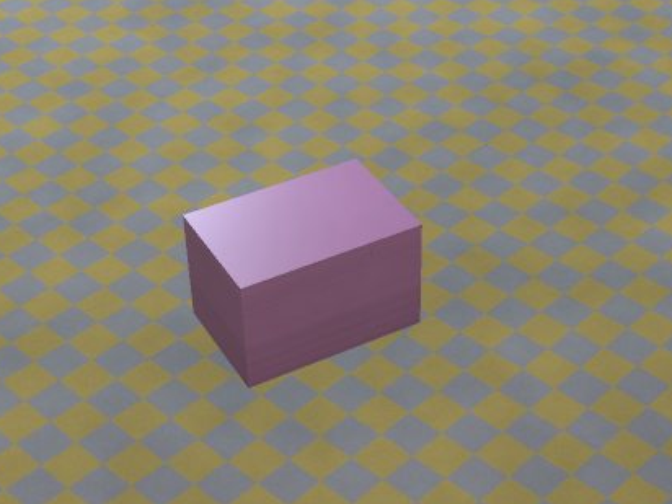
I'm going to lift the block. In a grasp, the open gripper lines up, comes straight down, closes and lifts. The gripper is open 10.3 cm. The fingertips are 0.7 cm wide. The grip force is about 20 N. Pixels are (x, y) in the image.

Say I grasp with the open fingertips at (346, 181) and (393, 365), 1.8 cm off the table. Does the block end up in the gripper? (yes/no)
yes
